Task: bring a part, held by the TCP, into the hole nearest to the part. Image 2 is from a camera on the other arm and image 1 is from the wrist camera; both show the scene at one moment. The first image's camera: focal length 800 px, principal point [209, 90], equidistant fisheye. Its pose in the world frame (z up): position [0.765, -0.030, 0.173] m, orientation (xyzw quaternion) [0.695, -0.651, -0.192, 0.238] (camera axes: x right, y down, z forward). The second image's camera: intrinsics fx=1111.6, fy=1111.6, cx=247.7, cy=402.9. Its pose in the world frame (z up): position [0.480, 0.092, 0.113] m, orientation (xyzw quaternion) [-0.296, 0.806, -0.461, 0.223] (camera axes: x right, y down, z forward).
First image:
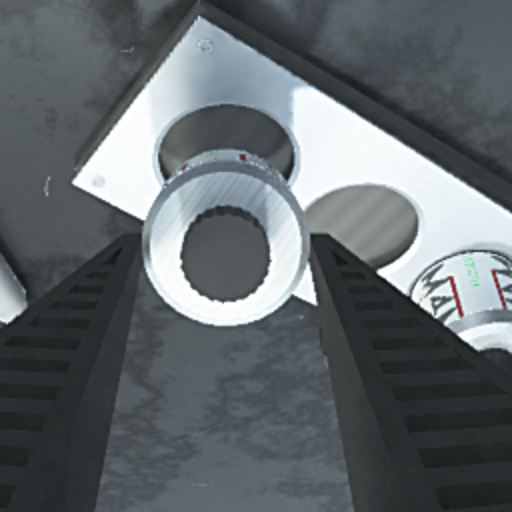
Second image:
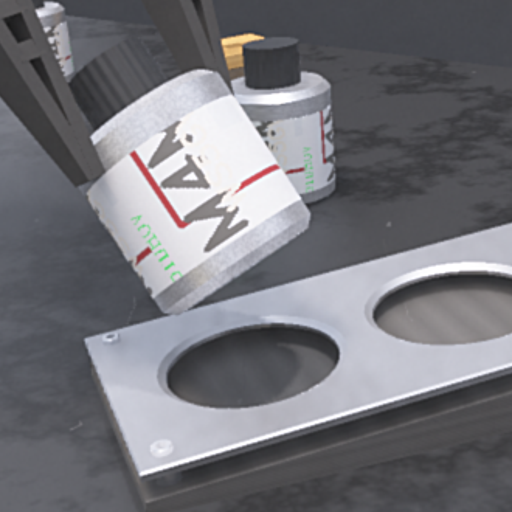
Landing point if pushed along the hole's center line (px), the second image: [257, 360]
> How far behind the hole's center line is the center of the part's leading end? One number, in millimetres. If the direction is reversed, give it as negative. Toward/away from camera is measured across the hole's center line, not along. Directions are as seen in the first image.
2
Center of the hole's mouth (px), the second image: [251, 359]
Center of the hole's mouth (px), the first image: [226, 163]
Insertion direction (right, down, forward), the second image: [0.16, 0.86, 0.49]
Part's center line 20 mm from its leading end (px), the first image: [226, 232]
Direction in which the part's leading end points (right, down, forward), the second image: [0.56, 0.83, 0.09]
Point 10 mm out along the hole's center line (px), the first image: [226, 187]
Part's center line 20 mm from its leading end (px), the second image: [185, 186]
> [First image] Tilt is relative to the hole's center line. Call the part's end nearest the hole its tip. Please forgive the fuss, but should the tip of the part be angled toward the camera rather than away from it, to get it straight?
Yes
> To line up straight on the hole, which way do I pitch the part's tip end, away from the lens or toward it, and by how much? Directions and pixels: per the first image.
Toward the lens, 33°
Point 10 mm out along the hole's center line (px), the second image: [243, 315]
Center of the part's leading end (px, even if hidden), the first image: [226, 218]
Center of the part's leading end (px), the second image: [242, 272]
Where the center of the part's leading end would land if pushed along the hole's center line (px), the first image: [226, 168]
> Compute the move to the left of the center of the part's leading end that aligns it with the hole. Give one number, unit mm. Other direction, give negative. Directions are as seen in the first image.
0
